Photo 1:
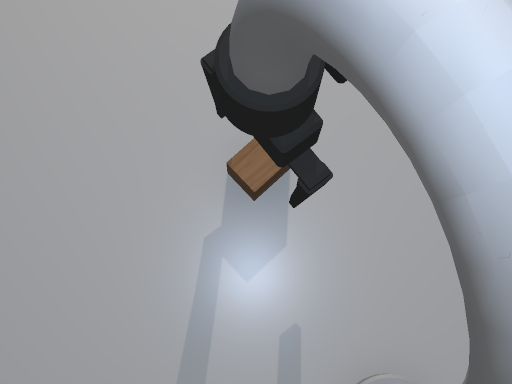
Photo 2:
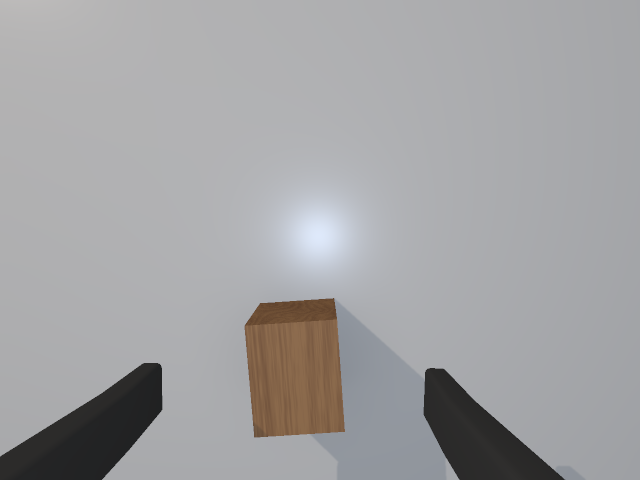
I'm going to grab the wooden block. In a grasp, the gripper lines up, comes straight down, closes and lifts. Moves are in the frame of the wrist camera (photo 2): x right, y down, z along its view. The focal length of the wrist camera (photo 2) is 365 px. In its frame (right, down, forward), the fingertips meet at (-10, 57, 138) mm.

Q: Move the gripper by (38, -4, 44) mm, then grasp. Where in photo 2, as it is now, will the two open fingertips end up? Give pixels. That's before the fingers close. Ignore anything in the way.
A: (275, 344) and (474, 348)

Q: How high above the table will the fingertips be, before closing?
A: 10 mm

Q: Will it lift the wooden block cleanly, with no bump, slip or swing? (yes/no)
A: no
